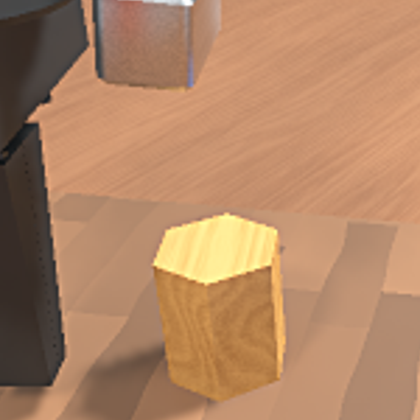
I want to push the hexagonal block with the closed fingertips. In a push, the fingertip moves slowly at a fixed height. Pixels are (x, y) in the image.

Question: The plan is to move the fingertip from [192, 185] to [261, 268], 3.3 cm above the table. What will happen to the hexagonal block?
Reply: It slides, and turns clockwise by about 40° (seen from above).

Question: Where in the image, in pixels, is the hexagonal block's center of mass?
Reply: [223, 306]

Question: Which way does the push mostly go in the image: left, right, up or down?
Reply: down
